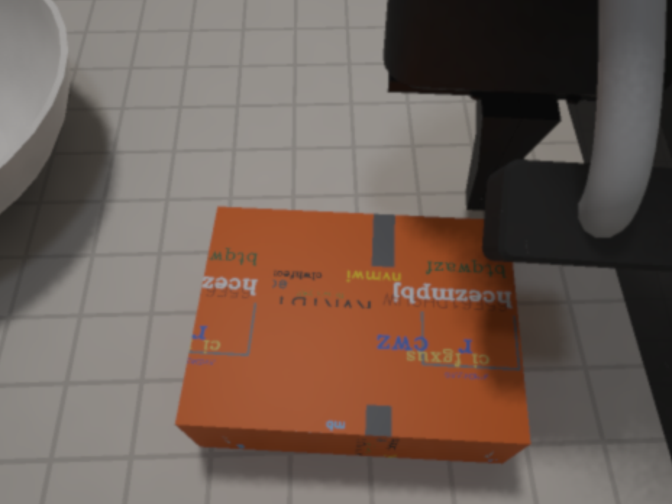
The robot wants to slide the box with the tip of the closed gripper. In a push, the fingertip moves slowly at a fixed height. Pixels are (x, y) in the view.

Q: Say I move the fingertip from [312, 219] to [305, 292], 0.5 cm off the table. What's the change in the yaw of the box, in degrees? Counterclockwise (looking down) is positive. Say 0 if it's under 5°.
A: 12
